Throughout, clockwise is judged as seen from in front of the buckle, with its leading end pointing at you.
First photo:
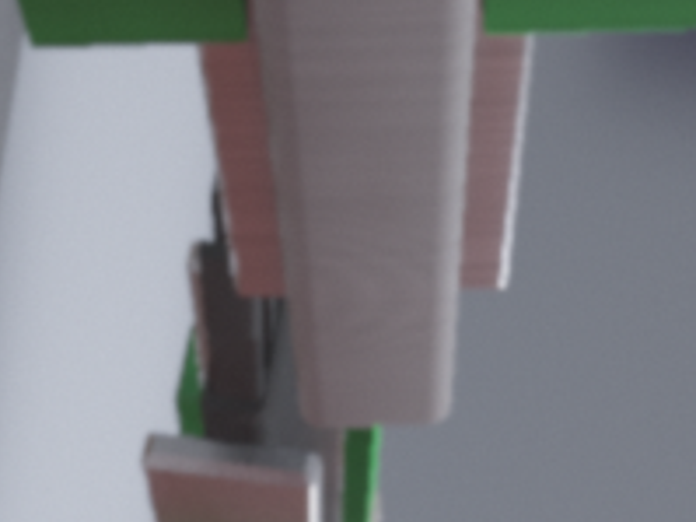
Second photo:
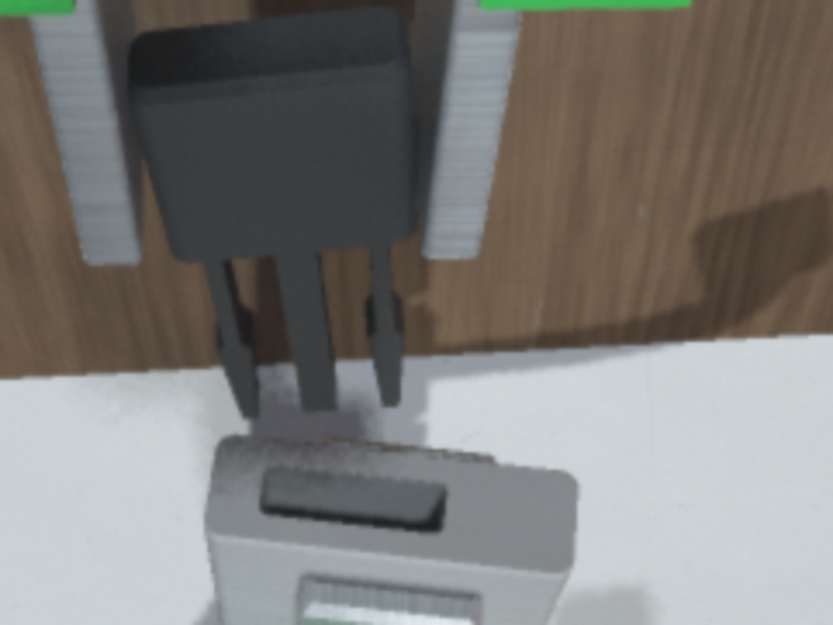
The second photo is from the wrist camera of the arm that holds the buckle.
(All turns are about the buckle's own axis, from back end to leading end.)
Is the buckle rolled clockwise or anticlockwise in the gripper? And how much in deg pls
0 degrees
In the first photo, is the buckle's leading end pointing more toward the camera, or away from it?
Toward
